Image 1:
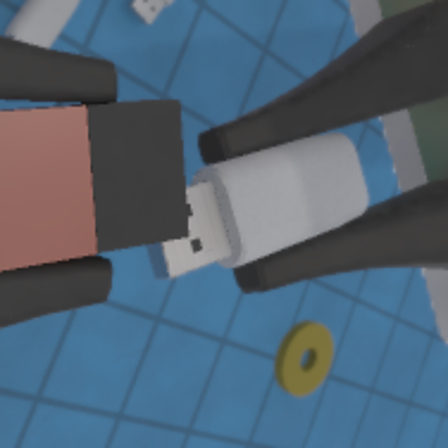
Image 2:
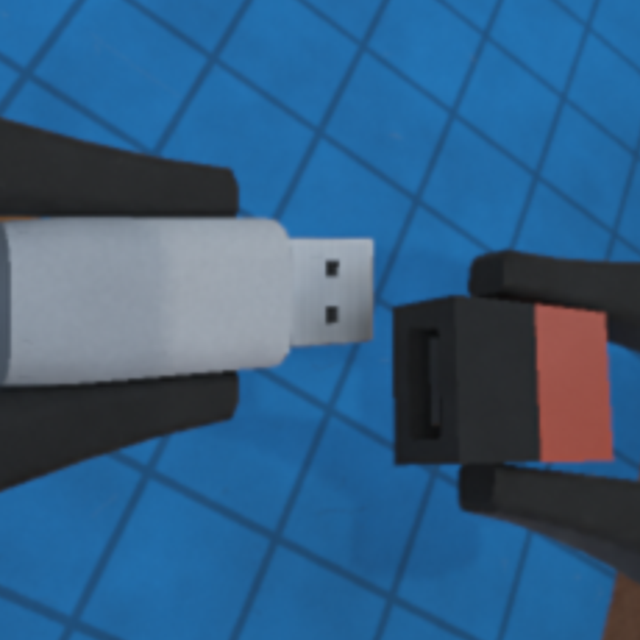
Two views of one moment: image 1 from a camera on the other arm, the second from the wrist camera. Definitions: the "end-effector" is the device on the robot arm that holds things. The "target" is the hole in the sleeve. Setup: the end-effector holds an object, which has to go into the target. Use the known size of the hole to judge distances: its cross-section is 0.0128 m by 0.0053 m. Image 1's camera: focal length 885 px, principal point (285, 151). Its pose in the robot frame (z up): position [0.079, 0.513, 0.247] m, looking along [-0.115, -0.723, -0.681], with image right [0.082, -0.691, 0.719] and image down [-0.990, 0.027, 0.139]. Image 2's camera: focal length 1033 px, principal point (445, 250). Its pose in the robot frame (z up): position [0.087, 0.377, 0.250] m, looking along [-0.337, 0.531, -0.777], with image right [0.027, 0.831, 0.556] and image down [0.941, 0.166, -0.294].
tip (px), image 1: (151, 240)
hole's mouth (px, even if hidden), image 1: (164, 166)
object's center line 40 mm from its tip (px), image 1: (338, 176)
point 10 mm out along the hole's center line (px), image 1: (226, 159)
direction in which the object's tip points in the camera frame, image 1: [-0.72, 0.21, -0.66]
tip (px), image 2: (363, 289)
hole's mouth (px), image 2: (423, 381)
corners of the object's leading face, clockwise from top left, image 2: (353, 238), (374, 238), (373, 341), (352, 338)
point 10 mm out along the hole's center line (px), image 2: (352, 377)
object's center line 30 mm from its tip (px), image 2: (112, 298)
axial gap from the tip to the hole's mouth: 1.8 mm
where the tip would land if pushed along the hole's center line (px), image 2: (375, 290)
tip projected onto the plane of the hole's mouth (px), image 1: (140, 242)
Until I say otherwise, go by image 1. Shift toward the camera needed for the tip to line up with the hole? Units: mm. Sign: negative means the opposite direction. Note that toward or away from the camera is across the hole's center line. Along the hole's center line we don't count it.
10.1
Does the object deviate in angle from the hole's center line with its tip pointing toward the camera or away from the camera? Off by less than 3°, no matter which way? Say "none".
toward
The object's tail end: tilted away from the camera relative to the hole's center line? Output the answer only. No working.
yes
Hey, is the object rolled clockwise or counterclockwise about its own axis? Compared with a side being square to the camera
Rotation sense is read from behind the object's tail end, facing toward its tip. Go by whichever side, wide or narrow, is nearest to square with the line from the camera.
counterclockwise
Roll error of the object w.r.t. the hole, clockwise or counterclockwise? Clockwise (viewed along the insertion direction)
clockwise
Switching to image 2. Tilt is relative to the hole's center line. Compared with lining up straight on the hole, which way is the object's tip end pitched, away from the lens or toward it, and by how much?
Toward the lens, 5°
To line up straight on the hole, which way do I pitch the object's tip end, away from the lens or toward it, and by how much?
Away from the lens, 5°
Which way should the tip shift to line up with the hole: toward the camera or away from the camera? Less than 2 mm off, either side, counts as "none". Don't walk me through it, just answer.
toward
